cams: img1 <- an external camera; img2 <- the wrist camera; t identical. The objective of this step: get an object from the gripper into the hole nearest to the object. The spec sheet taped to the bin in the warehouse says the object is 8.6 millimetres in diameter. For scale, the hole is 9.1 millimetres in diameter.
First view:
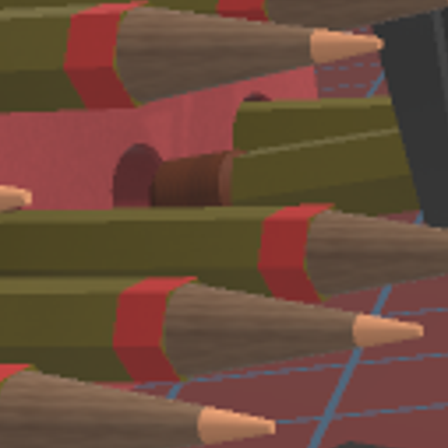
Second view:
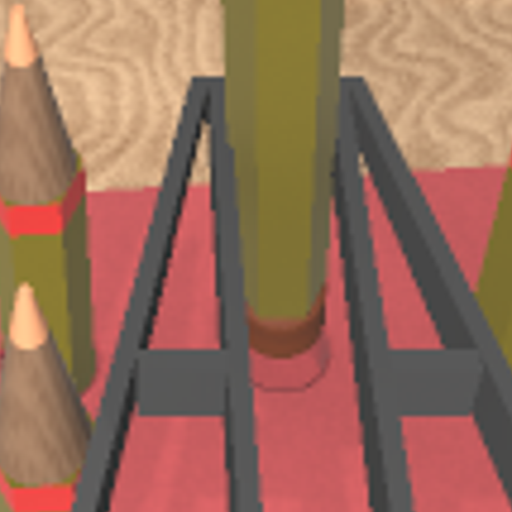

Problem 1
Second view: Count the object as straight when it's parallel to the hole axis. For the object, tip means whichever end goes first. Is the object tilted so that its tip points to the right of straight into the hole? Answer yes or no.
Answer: yes
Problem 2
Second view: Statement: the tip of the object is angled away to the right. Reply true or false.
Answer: true
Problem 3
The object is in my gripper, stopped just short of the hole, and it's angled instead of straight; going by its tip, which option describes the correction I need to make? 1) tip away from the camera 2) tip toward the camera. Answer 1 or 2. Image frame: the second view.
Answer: 2
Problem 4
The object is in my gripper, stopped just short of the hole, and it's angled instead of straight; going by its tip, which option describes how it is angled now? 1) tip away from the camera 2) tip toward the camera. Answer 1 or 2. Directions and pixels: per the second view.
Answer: 1
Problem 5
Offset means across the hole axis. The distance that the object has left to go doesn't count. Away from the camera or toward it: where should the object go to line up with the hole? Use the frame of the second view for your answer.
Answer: Toward it
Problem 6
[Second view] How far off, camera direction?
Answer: 1 mm too far from the camera.
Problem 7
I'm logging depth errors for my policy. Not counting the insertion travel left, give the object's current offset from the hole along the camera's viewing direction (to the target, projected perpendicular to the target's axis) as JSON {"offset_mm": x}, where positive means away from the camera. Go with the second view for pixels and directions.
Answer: {"offset_mm": 1}
